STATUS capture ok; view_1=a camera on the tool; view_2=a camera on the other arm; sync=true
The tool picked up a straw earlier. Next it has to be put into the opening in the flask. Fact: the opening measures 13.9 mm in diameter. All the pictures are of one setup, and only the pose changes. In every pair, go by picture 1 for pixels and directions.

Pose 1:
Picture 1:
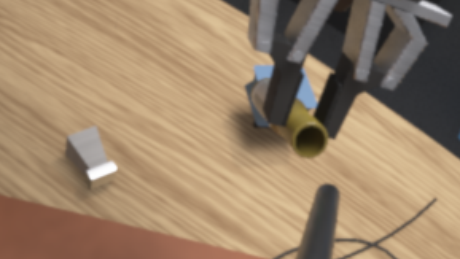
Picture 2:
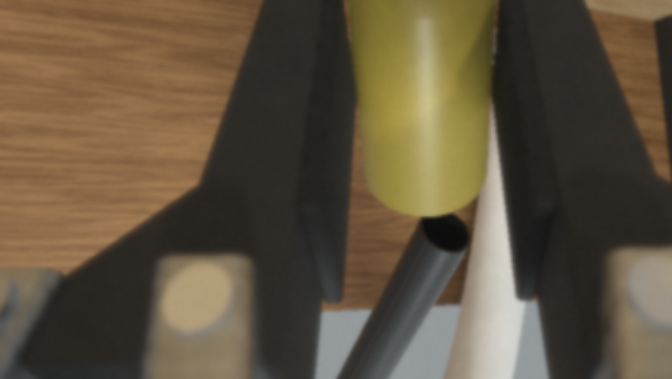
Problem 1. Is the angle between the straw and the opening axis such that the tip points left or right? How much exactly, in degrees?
19 deg right
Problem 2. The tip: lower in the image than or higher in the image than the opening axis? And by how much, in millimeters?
14 mm lower

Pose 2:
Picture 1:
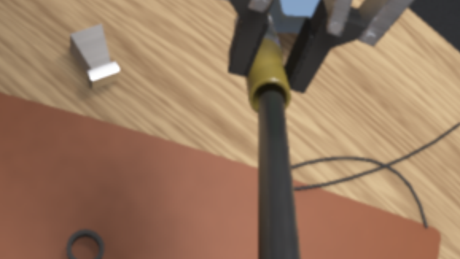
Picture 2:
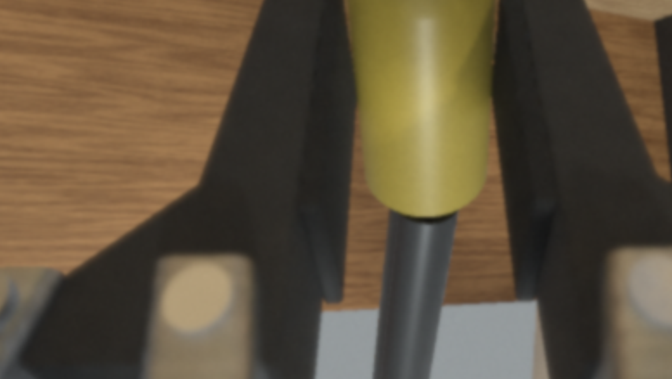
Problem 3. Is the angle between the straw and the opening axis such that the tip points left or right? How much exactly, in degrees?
3 deg right
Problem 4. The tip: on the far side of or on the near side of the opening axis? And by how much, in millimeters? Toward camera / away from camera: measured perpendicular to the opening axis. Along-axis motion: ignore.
0 mm

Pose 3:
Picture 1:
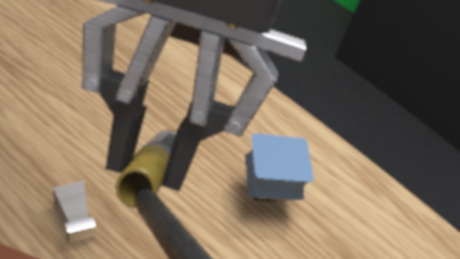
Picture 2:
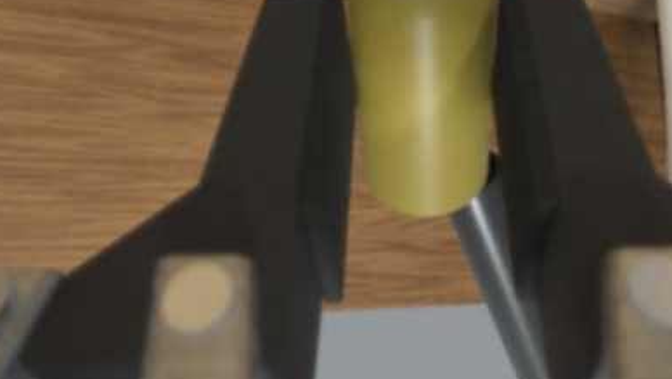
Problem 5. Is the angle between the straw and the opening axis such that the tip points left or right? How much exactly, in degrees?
19 deg left
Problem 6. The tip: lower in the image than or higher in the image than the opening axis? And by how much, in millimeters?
5 mm lower

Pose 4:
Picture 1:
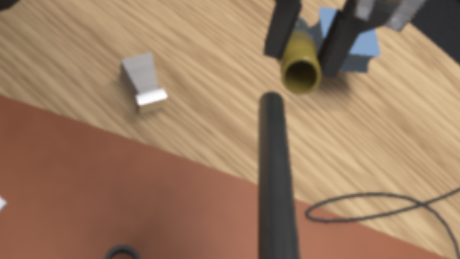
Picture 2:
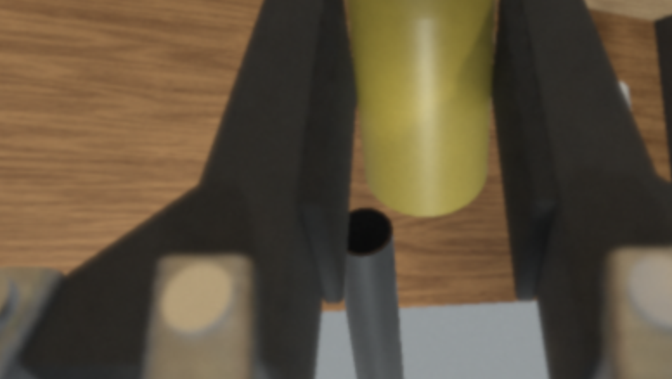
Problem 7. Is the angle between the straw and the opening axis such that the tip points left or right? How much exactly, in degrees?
0 deg
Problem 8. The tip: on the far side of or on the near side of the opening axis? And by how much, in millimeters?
2 mm to the far side

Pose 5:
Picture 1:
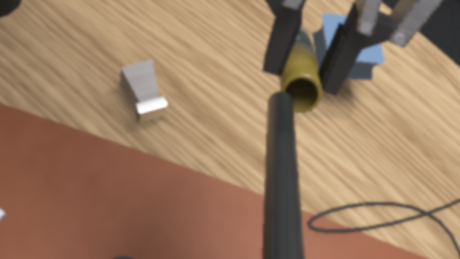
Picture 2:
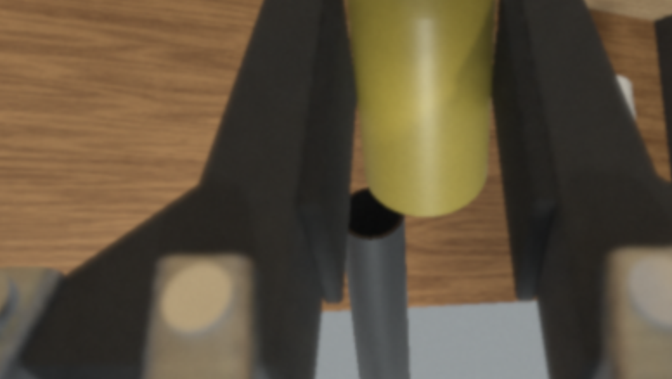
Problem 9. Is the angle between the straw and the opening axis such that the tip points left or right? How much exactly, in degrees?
1 deg right
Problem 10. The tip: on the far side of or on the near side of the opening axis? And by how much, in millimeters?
1 mm to the near side
